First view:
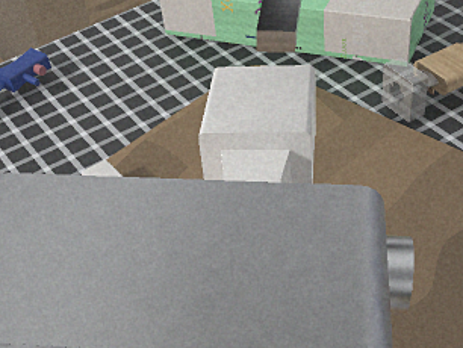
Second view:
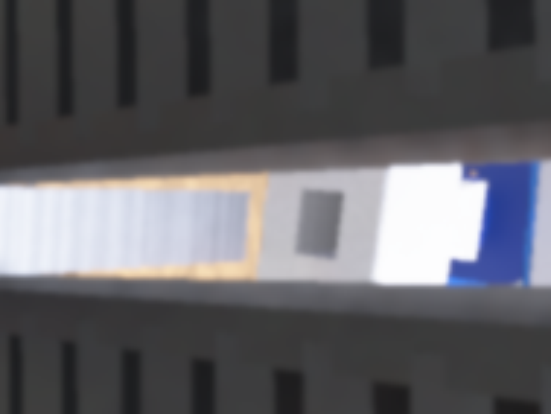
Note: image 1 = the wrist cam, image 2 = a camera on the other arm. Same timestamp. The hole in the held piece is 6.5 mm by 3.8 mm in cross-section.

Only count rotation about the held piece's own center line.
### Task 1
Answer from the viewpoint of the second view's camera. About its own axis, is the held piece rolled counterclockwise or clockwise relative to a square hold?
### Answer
Clockwise
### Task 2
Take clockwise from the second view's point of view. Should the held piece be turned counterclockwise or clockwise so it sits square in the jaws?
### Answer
Counterclockwise
